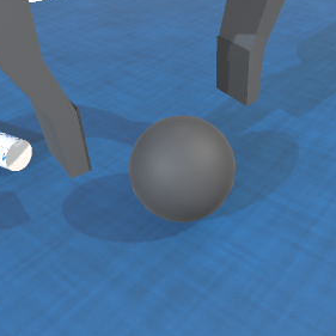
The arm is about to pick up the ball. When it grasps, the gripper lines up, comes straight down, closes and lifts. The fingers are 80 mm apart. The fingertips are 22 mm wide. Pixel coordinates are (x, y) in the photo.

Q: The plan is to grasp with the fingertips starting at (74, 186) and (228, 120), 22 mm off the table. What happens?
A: It's held firmly, and lifts cleanly.
